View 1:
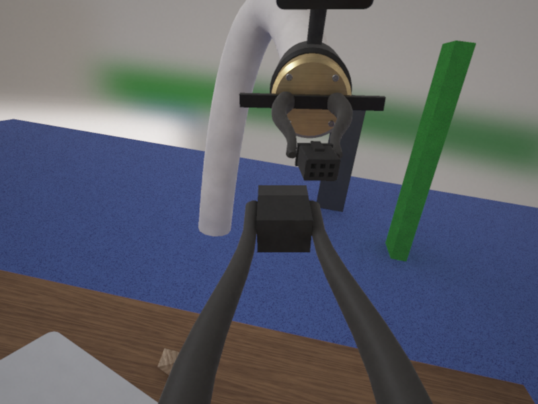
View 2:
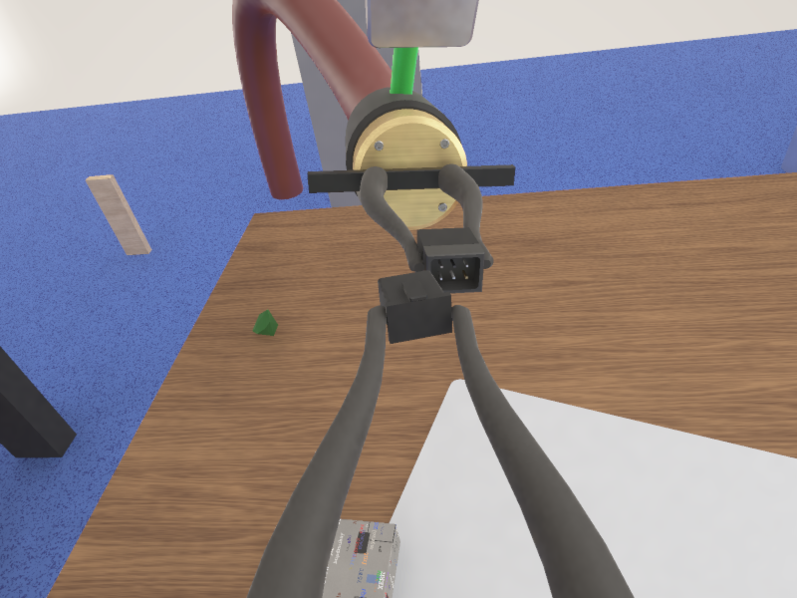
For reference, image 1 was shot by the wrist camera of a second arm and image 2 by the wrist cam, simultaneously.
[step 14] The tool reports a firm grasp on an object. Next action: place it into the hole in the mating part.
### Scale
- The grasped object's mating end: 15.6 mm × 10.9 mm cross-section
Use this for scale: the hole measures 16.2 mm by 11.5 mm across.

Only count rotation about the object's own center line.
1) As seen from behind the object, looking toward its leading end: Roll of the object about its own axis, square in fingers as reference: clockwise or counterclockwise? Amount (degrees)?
Counterclockwise, 4°

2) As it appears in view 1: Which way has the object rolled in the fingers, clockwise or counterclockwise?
Clockwise
